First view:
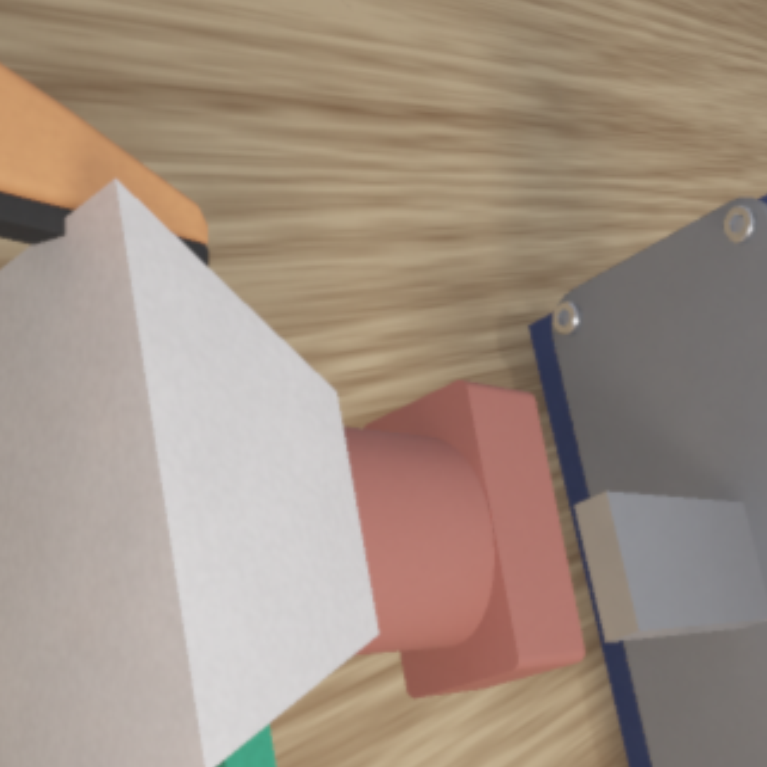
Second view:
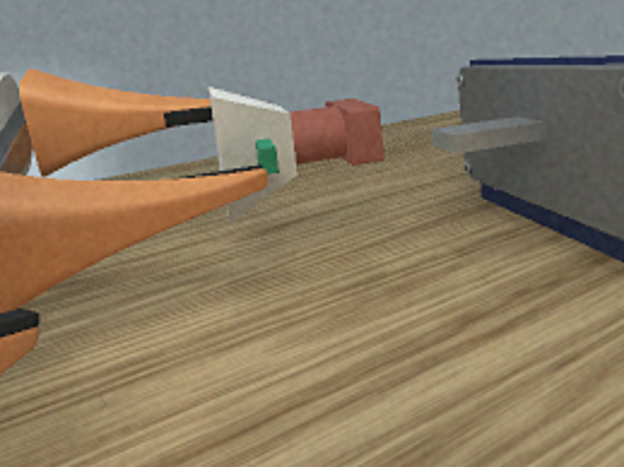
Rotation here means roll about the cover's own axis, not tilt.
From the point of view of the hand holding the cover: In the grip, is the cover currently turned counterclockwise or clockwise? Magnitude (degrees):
counterclockwise, 14°
